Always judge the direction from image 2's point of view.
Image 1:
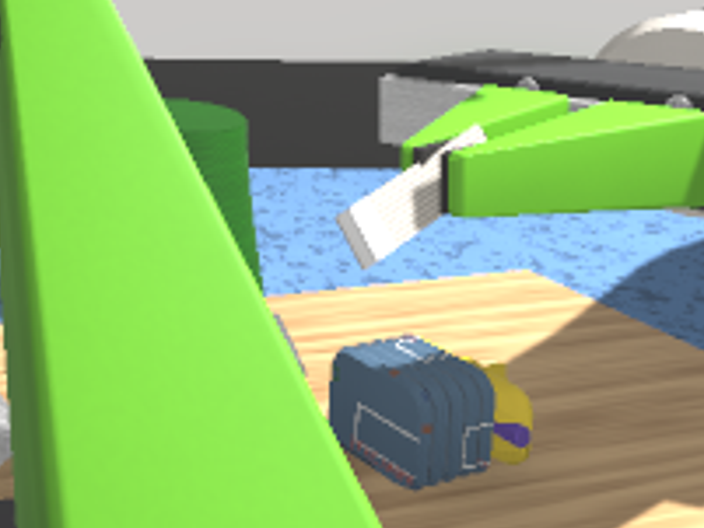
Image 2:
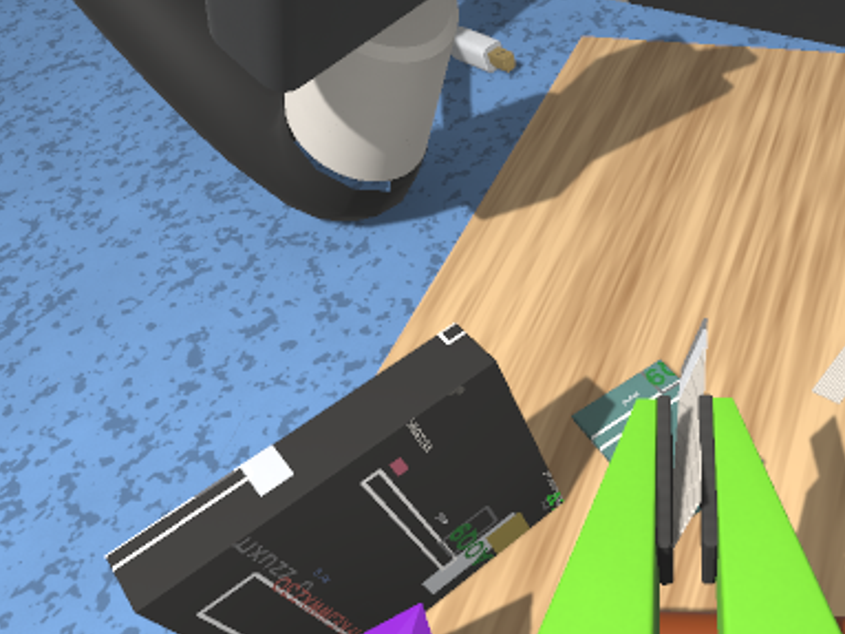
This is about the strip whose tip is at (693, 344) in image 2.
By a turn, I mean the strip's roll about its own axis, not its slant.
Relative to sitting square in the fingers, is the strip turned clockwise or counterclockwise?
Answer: clockwise

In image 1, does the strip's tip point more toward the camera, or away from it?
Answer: toward

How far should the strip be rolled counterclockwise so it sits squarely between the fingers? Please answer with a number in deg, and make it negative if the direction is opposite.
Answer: 22
